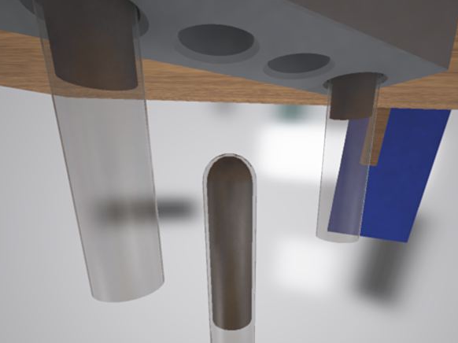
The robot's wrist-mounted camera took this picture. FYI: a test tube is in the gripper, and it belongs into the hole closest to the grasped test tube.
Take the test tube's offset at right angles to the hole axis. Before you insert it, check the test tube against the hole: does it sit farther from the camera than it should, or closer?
Farther
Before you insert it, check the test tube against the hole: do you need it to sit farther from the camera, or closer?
Closer
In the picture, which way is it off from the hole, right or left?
right
